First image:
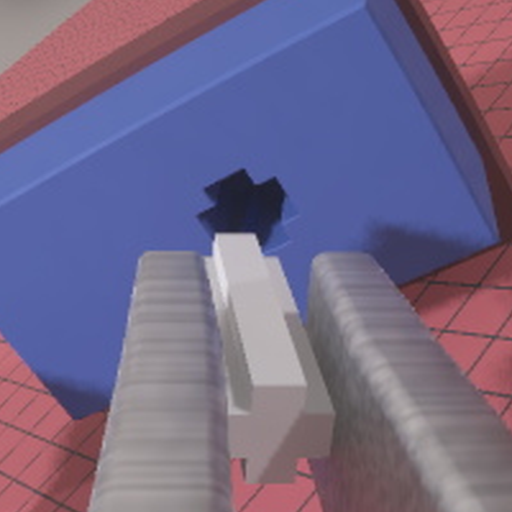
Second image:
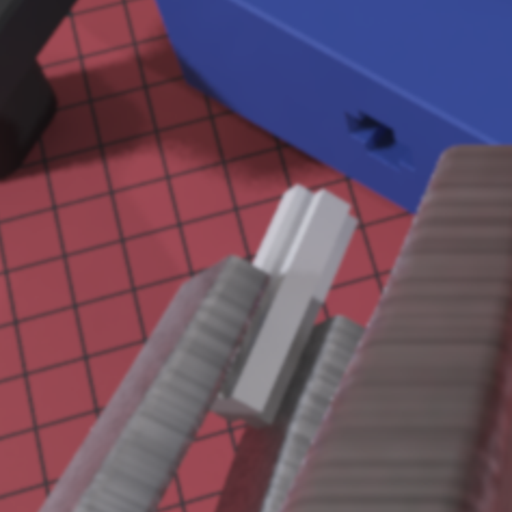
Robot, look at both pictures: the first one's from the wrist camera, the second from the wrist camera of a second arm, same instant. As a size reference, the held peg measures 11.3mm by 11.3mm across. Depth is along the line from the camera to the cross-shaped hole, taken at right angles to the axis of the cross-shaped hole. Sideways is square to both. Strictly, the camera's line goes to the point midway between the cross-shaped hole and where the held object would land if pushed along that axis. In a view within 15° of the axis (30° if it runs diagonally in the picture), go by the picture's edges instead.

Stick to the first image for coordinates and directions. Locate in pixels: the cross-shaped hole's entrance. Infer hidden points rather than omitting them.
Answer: (247, 215)
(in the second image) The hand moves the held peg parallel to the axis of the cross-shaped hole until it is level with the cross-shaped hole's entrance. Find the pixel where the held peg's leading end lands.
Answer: (376, 139)
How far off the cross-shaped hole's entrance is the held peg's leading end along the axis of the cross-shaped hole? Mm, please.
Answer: 15.0 mm
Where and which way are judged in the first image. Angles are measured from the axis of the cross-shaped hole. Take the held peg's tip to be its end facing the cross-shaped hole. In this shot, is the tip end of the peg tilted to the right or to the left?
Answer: It's tilted to the left.
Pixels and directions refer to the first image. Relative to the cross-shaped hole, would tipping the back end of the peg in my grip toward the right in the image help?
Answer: No
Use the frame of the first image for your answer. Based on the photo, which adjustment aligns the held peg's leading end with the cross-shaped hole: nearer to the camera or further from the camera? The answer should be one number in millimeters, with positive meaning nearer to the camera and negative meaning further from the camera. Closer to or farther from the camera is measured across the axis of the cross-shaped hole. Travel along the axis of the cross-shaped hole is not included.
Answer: 0.5
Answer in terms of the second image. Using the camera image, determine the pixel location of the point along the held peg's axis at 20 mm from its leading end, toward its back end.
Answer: (274, 313)
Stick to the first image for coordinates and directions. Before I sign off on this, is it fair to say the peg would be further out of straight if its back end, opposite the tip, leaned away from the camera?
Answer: No
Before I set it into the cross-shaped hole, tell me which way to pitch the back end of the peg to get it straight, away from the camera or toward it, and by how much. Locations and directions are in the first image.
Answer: Away from the camera by 10°
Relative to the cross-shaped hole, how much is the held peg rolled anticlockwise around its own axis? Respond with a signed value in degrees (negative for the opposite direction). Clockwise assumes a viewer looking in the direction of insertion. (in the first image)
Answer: -35
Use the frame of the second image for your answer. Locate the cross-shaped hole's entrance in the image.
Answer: (379, 141)
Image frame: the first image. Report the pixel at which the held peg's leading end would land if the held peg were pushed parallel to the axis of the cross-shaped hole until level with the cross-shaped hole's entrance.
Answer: (244, 218)
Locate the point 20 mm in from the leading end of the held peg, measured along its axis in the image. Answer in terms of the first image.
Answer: (252, 351)
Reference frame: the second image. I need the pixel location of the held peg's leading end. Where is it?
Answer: (321, 206)
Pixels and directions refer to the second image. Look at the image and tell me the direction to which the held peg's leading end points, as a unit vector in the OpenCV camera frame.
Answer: [0.30, -0.86, 0.42]
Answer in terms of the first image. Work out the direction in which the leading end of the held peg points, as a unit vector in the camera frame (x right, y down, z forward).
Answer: [0.00, -0.49, 0.87]
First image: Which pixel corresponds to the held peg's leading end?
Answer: (232, 275)
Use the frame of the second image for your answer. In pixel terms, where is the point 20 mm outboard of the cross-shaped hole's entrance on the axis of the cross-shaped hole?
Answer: (306, 231)
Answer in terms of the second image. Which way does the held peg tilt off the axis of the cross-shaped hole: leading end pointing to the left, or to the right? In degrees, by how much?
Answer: left, 14°
